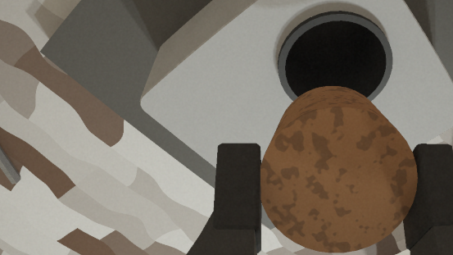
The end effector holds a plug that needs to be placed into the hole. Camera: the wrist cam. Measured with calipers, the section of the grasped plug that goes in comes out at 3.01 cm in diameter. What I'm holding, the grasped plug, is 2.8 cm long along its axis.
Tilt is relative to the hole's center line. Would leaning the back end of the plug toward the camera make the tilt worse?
Yes
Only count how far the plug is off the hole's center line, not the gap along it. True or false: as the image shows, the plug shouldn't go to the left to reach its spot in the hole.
True
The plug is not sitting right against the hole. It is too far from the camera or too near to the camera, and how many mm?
Too far from the camera, by 5.6 mm.
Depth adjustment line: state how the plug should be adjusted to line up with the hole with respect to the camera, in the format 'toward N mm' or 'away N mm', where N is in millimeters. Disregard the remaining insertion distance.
toward 5.6 mm
